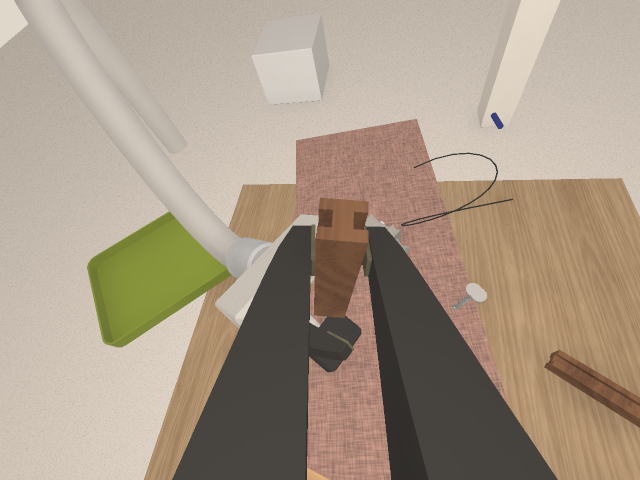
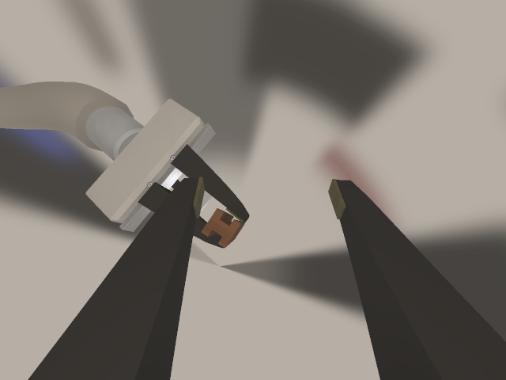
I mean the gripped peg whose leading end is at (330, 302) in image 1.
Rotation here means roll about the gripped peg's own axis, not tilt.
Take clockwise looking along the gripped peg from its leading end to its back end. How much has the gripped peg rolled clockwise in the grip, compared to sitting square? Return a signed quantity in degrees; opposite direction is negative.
-4.6
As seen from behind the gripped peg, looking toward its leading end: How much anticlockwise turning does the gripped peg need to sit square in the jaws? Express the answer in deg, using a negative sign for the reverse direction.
4.6
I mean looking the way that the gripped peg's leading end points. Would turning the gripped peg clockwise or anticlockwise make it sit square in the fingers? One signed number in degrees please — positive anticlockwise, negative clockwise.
4.6
